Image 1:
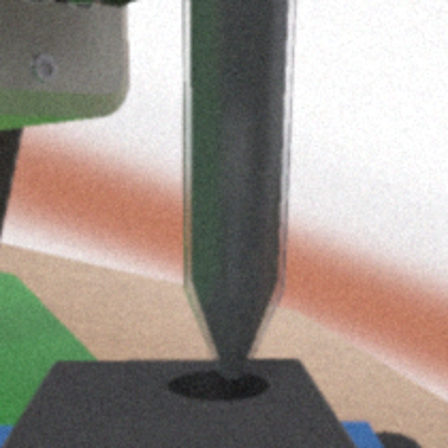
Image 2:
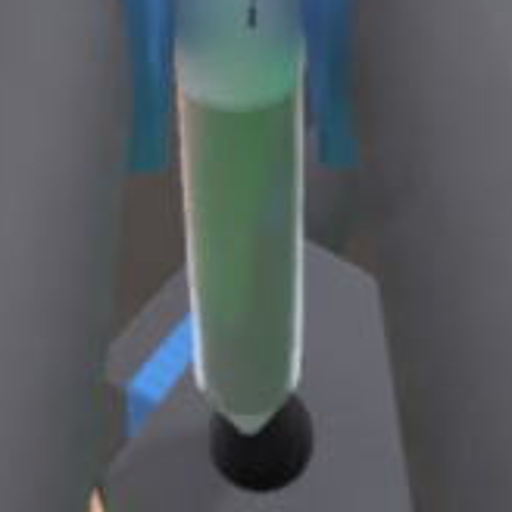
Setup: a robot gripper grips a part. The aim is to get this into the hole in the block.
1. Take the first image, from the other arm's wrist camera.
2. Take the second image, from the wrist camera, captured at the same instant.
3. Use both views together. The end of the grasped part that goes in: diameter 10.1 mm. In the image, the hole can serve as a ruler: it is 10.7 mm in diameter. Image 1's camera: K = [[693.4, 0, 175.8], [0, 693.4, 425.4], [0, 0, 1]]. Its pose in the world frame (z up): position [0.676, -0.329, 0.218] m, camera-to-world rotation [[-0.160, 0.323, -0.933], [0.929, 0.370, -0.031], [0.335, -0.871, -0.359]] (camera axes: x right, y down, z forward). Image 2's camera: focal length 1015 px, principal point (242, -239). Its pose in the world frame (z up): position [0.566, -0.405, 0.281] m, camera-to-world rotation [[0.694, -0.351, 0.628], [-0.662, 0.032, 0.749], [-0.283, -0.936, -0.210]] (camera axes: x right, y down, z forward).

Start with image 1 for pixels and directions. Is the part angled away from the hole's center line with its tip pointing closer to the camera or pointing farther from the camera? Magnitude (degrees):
0 degrees
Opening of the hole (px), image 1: (218, 384)
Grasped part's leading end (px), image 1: (232, 376)
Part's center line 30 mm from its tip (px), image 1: (238, 52)
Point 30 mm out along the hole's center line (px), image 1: (222, 64)
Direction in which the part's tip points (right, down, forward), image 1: [0.01, 0.94, 0.35]
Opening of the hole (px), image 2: (260, 434)
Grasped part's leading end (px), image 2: (249, 420)
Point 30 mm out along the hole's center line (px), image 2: (257, 223)
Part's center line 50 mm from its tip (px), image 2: (238, 26)
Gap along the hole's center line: 0.9 mm
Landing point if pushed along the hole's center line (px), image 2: (249, 426)
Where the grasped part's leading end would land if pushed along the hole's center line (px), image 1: (232, 384)
